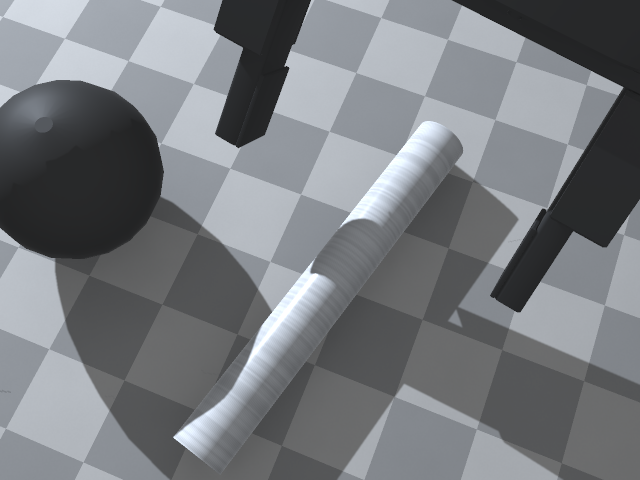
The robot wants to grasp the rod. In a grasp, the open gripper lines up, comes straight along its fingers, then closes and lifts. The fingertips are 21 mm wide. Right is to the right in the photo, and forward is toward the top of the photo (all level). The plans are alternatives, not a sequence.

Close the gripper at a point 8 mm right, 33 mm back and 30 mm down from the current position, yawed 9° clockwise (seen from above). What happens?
It's held firmly, and lifts cleanly.

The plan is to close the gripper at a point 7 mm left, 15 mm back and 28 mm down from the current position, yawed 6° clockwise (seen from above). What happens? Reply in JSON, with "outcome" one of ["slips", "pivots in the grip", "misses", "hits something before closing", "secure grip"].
{"outcome": "secure grip"}

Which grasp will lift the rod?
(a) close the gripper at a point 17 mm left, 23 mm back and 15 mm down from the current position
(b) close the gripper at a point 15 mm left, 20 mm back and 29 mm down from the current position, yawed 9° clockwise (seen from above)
(b)
